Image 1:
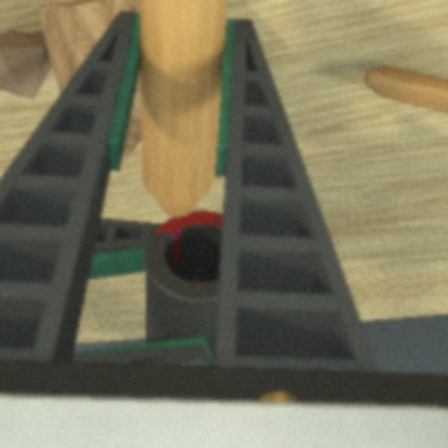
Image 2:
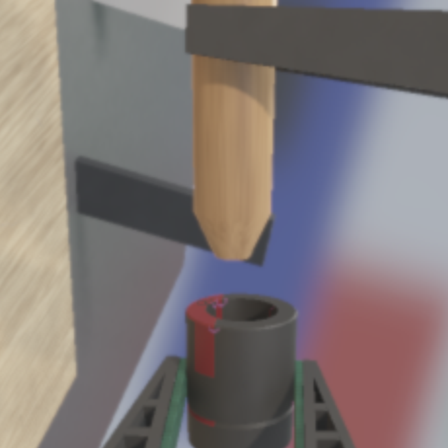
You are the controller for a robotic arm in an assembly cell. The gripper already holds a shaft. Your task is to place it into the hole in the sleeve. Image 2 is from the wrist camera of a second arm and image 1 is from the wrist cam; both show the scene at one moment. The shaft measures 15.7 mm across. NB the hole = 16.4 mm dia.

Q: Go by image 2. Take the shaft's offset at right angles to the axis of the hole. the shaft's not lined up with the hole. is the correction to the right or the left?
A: to the right

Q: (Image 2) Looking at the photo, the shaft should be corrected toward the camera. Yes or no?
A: No
